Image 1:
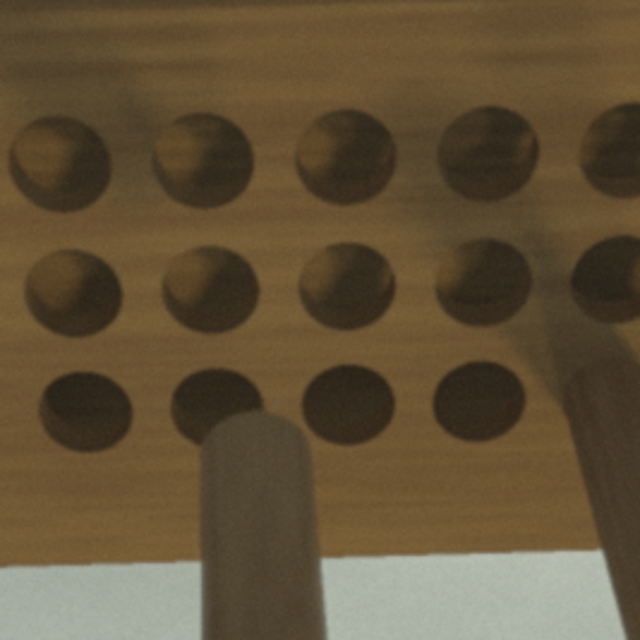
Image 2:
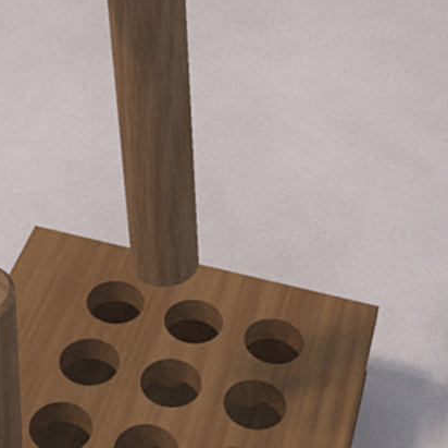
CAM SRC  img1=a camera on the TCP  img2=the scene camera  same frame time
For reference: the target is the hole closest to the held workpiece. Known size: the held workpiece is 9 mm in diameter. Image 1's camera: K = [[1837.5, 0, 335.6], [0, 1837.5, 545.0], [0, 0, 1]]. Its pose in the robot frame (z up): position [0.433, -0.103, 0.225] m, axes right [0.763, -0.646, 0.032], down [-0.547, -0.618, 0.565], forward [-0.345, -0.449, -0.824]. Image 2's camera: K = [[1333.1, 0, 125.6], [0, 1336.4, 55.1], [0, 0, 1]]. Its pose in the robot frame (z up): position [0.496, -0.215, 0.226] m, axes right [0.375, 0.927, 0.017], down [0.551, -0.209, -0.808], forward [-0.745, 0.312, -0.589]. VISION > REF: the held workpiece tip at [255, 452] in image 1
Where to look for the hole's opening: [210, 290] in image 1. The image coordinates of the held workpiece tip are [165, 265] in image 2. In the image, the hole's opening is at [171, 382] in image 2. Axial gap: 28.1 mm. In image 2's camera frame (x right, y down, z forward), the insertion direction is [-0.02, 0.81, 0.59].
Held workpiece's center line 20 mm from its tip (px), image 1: [263, 615]
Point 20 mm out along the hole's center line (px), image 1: [204, 397]
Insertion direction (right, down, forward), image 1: [-0.03, -0.57, 0.82]
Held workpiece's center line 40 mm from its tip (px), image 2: [147, 19]
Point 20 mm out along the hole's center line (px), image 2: [176, 287]
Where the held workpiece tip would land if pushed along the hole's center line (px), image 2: [158, 403]
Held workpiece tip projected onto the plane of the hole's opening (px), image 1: [256, 295]
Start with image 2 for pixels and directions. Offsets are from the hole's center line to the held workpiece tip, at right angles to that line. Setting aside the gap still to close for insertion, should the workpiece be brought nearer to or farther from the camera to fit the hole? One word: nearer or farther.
farther
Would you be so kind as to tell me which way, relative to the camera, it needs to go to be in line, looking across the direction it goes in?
Away from the camera
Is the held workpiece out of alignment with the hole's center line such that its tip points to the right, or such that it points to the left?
Right
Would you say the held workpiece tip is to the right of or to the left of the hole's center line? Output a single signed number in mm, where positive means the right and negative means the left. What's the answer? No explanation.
-2
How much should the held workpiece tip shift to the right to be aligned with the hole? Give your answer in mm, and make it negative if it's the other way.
+2
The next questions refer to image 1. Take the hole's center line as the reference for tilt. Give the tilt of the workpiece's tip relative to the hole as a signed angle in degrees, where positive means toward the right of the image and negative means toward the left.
-2°
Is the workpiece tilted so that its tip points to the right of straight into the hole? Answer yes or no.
no
